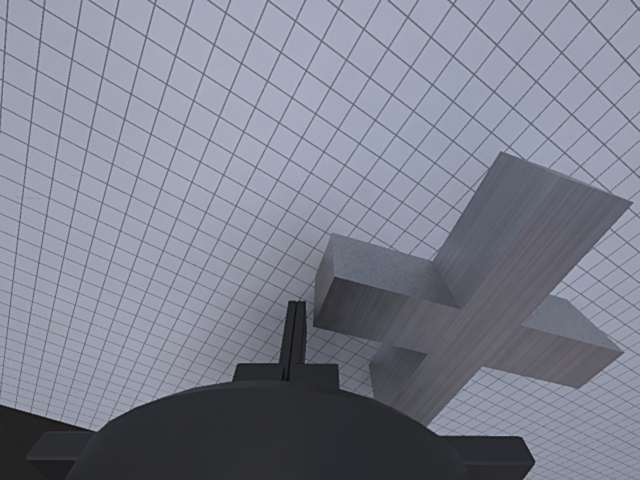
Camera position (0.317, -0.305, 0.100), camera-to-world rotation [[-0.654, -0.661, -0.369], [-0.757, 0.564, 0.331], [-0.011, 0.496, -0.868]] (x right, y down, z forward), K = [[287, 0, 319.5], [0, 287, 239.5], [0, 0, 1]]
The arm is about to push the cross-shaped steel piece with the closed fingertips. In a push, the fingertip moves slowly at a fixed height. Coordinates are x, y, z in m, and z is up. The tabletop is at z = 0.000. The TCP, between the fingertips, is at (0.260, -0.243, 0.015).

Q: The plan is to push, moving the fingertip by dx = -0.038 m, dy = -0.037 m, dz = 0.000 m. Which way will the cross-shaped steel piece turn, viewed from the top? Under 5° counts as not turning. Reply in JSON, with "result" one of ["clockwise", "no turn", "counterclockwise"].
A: {"result": "no turn"}

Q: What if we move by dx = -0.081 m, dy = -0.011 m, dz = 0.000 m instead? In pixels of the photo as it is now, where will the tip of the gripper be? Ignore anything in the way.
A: (426, 397)

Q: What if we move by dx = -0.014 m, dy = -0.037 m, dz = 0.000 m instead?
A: (396, 290)
